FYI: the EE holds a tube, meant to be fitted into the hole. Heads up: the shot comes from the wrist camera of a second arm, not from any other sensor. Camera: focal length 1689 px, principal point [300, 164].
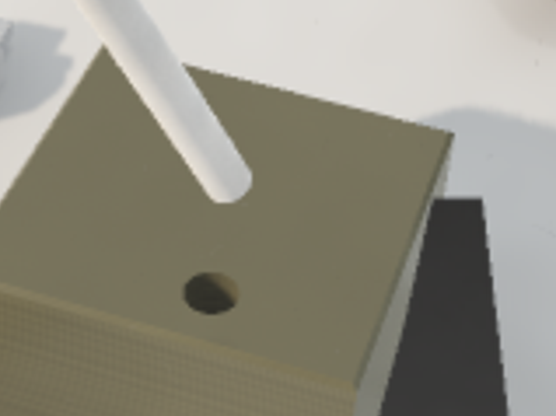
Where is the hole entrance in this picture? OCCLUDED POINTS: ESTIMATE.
[211, 293]
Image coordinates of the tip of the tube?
[229, 182]
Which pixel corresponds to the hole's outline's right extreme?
[239, 294]
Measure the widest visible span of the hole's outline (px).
57
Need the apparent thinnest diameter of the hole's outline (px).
42
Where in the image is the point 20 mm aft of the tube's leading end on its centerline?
[181, 110]
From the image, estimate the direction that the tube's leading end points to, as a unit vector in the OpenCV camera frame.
[0.30, 0.51, 0.81]
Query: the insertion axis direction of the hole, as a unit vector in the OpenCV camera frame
[-0.06, 0.73, 0.68]
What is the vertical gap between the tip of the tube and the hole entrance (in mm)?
30.4
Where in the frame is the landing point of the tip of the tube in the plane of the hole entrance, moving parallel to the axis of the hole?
[222, 319]
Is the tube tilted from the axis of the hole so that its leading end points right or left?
Right
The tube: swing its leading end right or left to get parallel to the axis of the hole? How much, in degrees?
21° left
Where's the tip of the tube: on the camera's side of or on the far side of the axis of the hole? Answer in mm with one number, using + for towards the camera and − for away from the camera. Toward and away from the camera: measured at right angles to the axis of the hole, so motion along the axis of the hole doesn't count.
+5.6
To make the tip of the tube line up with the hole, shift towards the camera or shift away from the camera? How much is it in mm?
5.6 mm away
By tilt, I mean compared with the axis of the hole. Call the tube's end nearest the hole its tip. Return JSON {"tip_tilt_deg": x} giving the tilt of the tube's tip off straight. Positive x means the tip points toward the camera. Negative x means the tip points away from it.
{"tip_tilt_deg": -15}
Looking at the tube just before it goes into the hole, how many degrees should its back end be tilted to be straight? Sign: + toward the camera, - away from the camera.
-15°
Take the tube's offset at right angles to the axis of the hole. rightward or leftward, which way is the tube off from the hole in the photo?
rightward
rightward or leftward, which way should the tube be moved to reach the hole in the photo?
leftward
